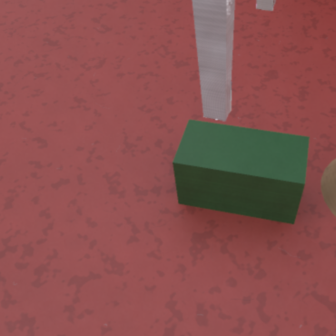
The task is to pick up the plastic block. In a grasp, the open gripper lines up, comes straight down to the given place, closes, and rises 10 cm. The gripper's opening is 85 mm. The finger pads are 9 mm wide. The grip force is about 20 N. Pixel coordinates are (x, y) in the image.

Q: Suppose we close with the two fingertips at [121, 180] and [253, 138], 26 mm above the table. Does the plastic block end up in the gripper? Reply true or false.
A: false
